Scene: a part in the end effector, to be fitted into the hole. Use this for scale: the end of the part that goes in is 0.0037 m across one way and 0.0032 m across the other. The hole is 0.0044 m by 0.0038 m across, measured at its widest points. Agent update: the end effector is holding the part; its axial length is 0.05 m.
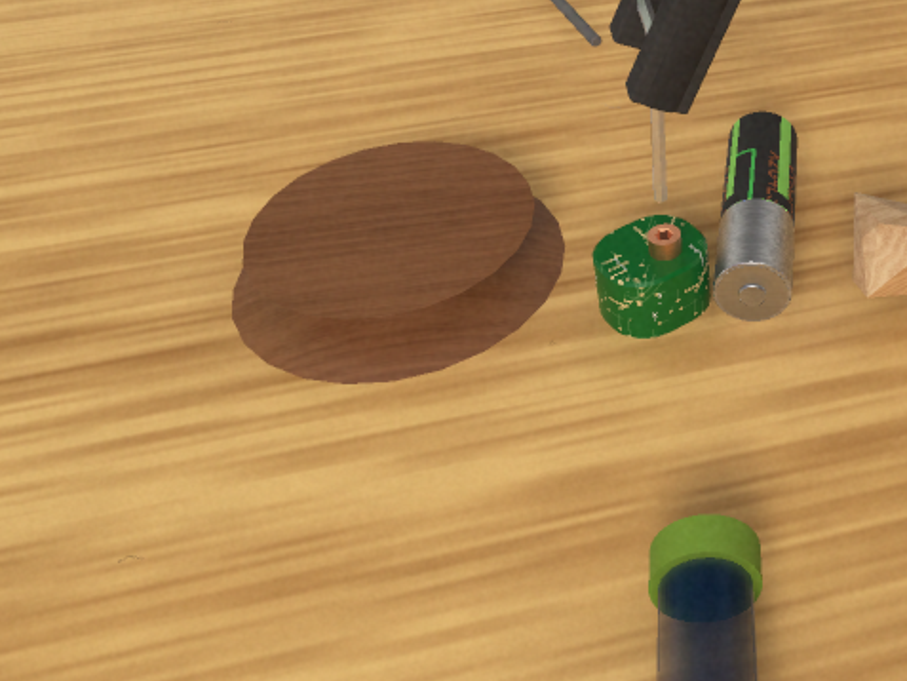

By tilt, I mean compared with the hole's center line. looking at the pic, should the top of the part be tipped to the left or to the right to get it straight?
left
